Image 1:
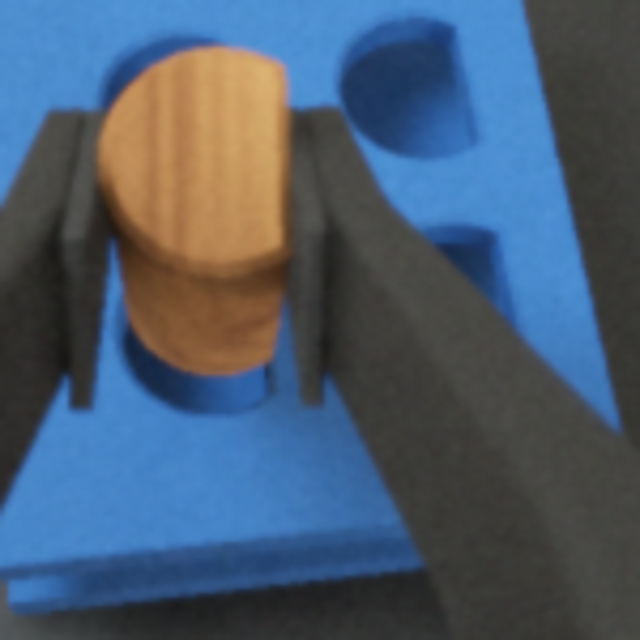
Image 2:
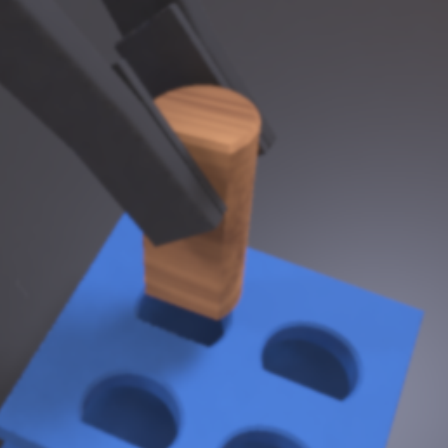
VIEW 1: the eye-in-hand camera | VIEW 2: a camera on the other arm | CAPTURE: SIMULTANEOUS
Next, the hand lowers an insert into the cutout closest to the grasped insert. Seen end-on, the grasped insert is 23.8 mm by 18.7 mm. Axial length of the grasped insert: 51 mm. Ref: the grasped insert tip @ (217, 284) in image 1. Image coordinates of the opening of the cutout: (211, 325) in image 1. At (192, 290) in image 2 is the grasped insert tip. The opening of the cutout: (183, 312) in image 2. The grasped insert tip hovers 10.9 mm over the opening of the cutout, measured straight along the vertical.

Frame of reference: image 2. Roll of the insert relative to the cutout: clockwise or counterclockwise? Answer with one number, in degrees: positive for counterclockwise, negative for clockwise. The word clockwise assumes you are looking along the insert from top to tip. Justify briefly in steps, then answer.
Across its tip, its midline runs from (154, 277) to (232, 304)
Matched to the cutout, that would run from (153, 279) to (234, 302)
So it's rolled about 5° clockwise
So: -5
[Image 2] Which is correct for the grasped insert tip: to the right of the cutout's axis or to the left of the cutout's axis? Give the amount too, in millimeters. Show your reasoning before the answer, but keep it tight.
Tip at (192, 290), cutout at (183, 312)
Gap along the axis ≈ 10.9 mm
Pushed straight in, it lands at (185, 315)
Its miss has a component of 3.3 px right
Scale that way ≈ 3.84 px/mm
Offset = 3.3 / 3.84 = 0.9 mm
So: 0.9 mm right
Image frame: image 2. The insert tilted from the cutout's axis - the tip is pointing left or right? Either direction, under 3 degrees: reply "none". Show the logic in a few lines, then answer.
Tip at (192, 290)
50 mm back along its center line: (197, 120)
If it were straight, that would be at (235, 133)
The difference has a component of 39.7 px left
At about 5.2 px/mm, that's 39.7 / 5.2 = 7.6 mm
Its top leans asin(7.6 / 50) = 9° that way, so its tip points right
So: right
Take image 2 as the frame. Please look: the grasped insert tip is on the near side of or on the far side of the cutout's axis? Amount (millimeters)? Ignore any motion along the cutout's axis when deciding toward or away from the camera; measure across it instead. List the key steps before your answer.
Image 2: tip at (192, 290), cutout at (183, 312)
Image 1: tip at (217, 284), cutout at (211, 325)
Let g be the gap along the axis, d the offset away from image 2's camera, and s the offset to the right in image 2
s ≈ 0.8 mm
In image 2 it looks 5.7 mm out along the axis: 0.6 g + 0.8 d = 5.7
In image 1 it looks 0.8 mm across the axis (right is positive): -0.96 d - 0.27 s = 0.8
Solving: g = 10.9 mm, d = -1.1 mm
So: 1.1 mm to the near side
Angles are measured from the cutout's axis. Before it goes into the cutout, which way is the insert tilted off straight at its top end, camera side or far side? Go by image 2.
Far side
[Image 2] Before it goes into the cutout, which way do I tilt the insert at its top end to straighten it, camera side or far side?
Camera side
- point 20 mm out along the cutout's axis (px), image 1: (211, 263)
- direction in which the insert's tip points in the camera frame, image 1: [-0.05, 0.34, 0.94]
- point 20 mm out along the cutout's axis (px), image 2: (196, 263)
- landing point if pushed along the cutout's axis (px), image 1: (216, 317)
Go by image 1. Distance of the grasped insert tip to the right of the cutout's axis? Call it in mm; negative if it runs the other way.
+0.7
